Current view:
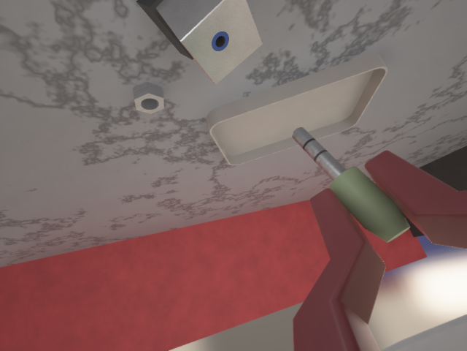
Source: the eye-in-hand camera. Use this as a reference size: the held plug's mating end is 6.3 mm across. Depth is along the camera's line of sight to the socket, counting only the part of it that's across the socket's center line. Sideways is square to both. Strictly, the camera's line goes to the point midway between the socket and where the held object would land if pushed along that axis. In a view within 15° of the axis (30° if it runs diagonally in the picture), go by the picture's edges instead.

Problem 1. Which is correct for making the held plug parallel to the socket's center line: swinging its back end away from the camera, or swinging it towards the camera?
Away
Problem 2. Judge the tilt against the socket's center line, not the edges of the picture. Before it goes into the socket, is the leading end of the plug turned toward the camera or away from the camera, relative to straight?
away
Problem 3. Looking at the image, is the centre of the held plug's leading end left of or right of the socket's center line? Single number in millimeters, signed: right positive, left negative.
0
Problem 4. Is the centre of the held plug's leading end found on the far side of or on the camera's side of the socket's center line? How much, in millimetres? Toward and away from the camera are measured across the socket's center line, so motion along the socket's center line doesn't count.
Camera's side, 7 mm
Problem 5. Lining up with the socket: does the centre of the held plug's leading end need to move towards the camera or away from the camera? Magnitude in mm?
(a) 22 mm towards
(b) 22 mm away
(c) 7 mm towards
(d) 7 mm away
d
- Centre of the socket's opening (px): (220, 41)
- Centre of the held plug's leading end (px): (296, 131)
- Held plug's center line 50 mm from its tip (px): (386, 222)
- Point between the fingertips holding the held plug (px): (356, 189)
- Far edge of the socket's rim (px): (223, 45)
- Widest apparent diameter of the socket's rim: 12 px
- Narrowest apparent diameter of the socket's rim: 9 px
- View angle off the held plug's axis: 57°
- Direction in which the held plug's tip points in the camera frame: [-0.43, -0.70, 0.57]
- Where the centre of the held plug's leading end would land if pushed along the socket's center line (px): (213, 35)
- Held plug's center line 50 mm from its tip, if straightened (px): (379, 228)
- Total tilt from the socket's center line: 11°
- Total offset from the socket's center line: 7 mm
